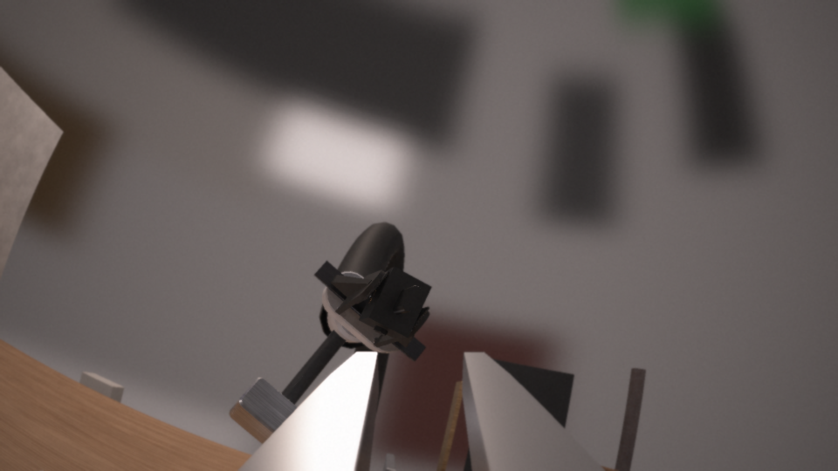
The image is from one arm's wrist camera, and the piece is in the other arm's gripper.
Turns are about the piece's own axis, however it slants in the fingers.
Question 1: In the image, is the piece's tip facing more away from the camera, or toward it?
toward
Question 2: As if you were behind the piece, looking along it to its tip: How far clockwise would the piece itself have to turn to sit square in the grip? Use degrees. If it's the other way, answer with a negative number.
-13
